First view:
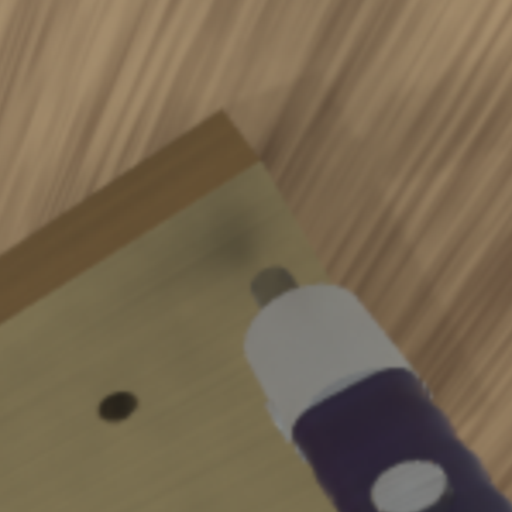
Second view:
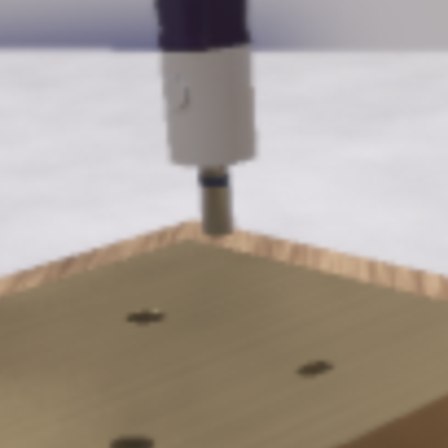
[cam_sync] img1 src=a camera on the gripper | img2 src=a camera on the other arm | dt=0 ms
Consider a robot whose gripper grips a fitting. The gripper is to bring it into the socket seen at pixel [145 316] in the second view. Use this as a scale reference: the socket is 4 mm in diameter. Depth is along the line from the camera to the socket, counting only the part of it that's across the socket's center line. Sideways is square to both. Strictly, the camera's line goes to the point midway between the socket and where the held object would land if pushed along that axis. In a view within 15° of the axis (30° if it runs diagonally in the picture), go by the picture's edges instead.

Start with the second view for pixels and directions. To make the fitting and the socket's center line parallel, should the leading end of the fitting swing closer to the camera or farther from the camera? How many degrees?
1° farther
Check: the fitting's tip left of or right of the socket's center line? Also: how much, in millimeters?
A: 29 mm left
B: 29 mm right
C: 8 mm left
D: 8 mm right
D
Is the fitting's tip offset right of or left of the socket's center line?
Right
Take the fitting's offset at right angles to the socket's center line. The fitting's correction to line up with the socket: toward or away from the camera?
Toward
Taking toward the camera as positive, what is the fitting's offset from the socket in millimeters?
-18 mm
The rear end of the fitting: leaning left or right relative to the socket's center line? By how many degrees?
1° left
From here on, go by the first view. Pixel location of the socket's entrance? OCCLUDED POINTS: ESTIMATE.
(118, 408)
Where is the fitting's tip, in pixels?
(270, 283)
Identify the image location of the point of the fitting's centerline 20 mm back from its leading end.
(353, 408)
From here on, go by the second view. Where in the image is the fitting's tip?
(218, 232)
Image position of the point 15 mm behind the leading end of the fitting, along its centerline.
(209, 104)
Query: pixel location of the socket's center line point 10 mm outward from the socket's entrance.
(139, 223)
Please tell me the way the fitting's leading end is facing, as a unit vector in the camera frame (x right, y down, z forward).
[0.09, 0.99, 0.12]
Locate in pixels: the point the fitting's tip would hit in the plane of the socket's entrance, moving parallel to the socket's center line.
(220, 262)
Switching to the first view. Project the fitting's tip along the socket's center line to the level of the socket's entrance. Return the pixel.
(257, 263)
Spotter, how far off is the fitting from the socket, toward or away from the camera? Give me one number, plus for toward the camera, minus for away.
+9 mm
